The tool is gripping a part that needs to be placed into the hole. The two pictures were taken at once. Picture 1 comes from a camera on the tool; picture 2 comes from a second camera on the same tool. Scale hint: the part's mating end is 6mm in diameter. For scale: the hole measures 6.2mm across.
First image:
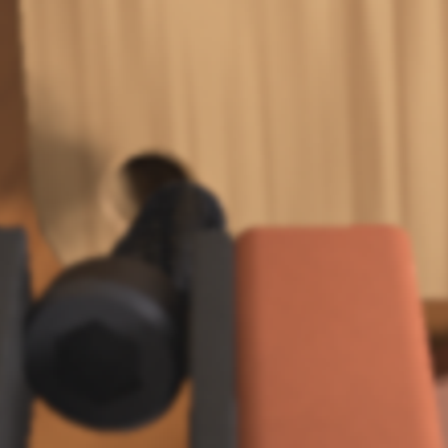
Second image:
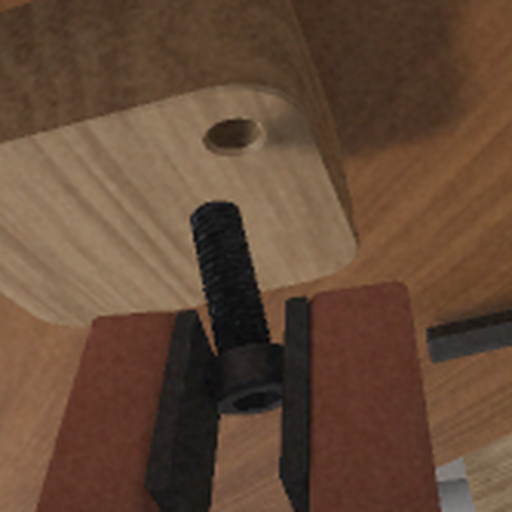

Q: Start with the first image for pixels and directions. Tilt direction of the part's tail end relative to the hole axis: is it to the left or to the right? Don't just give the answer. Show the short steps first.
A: Leading end at x=186, y=219
20 mm back along its center line: x=111, y=341
If it were straight, that would be at x=150, y=334
The difference has a component of 34.7 px to the left
At about 18.51 px/mm, that's 34.7 / 18.51 = 1.9 mm
Its tail end leans asin(1.9 / 20) = 5° that way, so its leading end points to the right
Answer: left
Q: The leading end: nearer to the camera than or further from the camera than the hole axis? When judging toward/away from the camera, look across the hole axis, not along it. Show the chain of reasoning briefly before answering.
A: The first image: leading end at x=186, y=219, hole at x=150, y=194
The second image: leading end at x=214, y=214, hole at x=234, y=138
Let g be the gap along the axis, d the offset away from the first image's camera, and s the offset to the right in the first image
s ≈ 3.0 mm
In the first image it looks 0.6 mm out along the axis: 0.33 g + 0.94 d - 0.04 s = 0.6
In the second image it looks 8.4 mm out along the axis: 0.81 g - 0.59 d - 0.08 s = 8.4
Solving: g = 8.9 mm, d = -2.4 mm
Answer: nearer
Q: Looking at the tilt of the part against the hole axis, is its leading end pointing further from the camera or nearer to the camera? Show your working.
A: If it were straight, the part would be seen about 19° from end-on
It's seen about 23° from end-on
Its tail end leans 23 - 19 = 4° further from the camera, so its leading end points nearer to the camera
Answer: nearer
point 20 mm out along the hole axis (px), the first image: x=110, y=292
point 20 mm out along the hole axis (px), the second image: x=252, y=291
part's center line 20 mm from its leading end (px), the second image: x=251, y=375
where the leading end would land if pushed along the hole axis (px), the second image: x=209, y=150
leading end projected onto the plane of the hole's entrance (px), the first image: x=197, y=180
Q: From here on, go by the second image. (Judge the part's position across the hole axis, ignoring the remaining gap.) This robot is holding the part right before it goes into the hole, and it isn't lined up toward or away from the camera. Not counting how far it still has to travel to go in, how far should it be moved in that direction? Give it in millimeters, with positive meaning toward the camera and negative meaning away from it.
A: +1.9 mm
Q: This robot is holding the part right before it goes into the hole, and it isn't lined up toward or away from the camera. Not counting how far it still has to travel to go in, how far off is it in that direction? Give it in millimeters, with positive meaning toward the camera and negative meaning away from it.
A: -1.9 mm
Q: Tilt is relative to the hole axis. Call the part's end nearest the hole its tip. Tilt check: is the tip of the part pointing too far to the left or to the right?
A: left
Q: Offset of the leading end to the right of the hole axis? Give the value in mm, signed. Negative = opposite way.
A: -3.2
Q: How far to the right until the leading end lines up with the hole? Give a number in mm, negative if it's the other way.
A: 3.2
